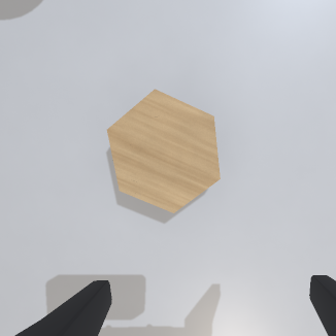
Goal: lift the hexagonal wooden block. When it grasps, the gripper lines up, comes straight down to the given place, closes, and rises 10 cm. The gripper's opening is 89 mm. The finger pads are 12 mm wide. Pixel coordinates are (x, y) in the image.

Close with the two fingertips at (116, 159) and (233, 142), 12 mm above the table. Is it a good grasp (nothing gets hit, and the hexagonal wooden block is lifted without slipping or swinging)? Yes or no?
Yes
